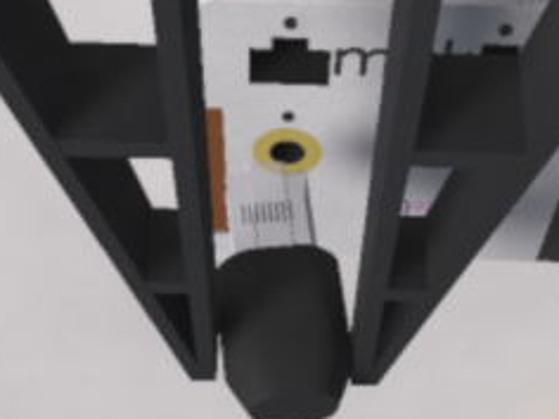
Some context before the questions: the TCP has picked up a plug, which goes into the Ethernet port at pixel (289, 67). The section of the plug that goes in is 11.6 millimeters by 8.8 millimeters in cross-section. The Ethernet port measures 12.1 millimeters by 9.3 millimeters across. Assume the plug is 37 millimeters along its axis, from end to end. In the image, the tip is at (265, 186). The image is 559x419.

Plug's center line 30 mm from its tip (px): (288, 364)
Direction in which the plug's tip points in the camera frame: [-0.11, -0.90, 0.42]
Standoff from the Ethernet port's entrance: 17.1 mm
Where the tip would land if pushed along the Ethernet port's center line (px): (269, 96)
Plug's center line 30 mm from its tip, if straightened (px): (257, 365)
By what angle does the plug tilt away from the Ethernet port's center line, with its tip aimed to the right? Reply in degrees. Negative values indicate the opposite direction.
-8
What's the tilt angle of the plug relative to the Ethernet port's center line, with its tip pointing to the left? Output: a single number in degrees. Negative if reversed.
+8
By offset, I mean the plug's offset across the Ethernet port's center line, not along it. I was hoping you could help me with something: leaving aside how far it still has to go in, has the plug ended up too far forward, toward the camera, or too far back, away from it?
back
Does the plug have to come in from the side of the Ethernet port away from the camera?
Yes
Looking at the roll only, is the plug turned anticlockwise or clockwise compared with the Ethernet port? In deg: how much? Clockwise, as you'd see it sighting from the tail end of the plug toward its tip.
0 degrees
